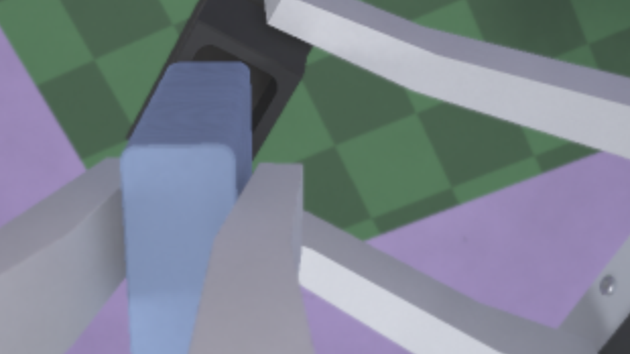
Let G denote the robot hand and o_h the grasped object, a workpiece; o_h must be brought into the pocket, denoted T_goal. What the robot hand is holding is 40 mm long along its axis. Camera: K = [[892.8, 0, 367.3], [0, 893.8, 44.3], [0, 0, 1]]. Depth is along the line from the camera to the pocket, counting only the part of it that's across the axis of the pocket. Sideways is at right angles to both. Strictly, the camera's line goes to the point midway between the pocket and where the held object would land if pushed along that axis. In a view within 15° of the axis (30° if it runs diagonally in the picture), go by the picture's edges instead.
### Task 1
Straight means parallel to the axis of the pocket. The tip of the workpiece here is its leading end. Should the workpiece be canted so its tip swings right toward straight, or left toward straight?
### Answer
Right

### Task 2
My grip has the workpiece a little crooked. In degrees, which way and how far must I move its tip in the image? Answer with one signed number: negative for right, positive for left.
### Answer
-2°

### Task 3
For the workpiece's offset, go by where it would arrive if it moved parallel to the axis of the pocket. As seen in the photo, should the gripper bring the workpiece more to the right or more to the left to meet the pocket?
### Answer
It should bring it more to the left.

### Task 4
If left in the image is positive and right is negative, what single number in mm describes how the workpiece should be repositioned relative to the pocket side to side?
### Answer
+2.2 mm

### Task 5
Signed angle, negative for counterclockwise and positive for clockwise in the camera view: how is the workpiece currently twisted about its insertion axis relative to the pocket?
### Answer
-29°

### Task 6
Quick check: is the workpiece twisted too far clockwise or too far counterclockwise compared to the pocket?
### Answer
counterclockwise

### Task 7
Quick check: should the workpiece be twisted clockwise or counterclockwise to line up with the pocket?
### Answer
clockwise

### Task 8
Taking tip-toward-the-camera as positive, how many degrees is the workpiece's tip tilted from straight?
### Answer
-8 degrees
